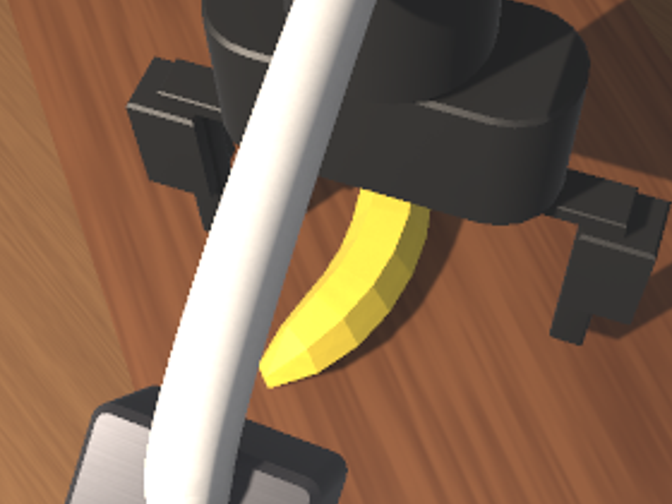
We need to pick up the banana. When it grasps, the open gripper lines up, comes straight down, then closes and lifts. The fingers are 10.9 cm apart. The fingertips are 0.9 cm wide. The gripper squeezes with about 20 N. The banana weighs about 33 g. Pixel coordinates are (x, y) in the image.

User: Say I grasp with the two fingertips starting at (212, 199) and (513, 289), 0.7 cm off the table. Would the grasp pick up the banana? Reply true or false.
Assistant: true
